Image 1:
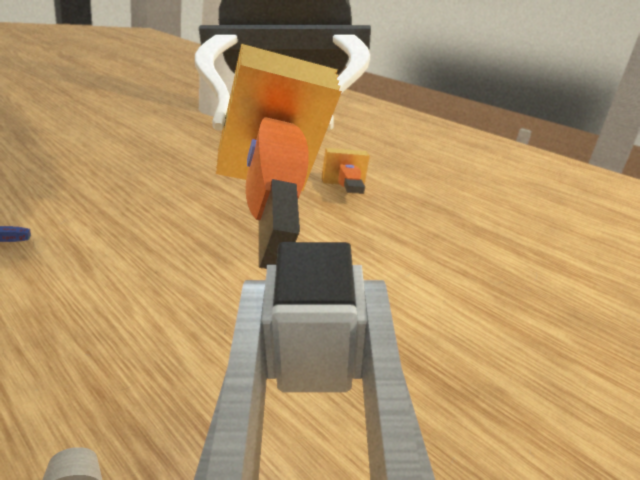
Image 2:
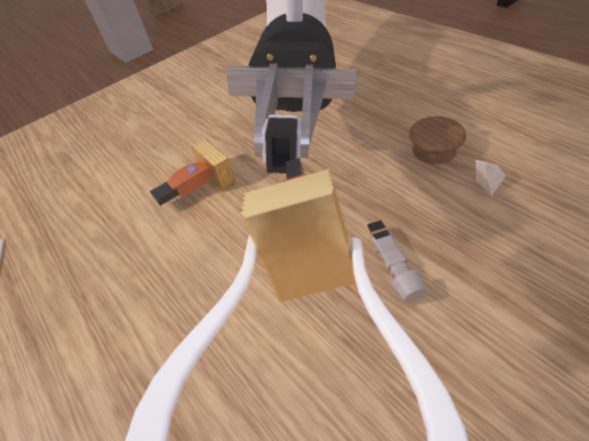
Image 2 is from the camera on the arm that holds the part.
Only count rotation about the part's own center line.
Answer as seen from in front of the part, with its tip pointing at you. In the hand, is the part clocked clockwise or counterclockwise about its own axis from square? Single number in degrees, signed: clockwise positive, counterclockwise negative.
18
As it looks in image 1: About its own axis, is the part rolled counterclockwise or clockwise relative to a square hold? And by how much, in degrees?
18 degrees clockwise
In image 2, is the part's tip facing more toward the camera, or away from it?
Away
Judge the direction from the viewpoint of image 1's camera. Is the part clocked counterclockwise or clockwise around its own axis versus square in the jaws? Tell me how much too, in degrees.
18 degrees clockwise
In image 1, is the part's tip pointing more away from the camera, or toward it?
Toward
